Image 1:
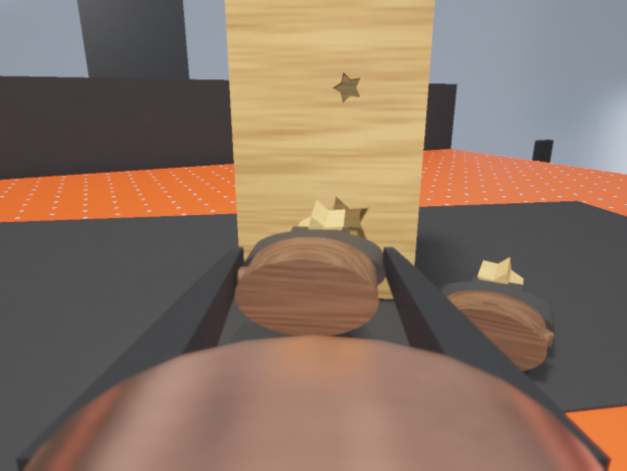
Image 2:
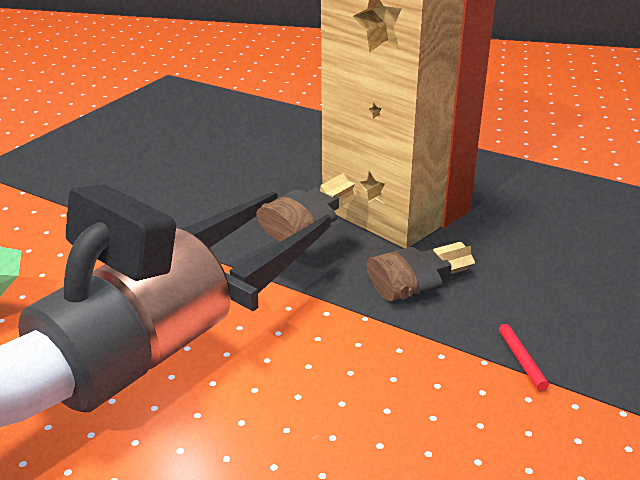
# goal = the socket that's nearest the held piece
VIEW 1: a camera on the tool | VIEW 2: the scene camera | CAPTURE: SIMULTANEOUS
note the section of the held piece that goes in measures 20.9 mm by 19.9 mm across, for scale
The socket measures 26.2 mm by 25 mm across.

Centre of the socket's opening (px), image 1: [344, 224]
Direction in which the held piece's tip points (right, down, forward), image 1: [0.10, -0.34, 0.94]
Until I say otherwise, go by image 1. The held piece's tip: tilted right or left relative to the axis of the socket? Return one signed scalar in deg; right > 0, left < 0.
1
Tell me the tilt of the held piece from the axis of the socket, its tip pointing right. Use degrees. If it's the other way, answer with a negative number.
1
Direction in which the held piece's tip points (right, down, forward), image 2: [0.71, -0.42, 0.57]
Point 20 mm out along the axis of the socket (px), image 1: [343, 237]
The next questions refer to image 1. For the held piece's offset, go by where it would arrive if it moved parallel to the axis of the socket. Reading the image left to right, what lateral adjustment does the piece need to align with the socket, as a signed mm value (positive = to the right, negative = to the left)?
+9 mm
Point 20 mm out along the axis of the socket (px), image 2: [355, 198]
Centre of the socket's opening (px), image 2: [372, 188]
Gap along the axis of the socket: 20 mm
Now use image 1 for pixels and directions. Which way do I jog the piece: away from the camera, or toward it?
away
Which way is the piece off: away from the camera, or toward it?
toward
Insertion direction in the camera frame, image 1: [0.08, -0.31, 0.95]
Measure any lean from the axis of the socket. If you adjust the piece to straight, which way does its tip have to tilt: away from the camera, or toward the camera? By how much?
Away from the camera, 2 degrees
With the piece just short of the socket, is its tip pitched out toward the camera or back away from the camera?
Out toward the camera
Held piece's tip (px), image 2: [347, 186]
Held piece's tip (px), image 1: [324, 222]
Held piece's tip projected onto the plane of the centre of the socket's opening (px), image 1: [327, 211]
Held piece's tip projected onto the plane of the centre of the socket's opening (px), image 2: [364, 177]
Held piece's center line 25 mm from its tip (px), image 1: [319, 242]
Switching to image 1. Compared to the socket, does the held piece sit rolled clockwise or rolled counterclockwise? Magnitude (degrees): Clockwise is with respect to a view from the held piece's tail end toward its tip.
0°
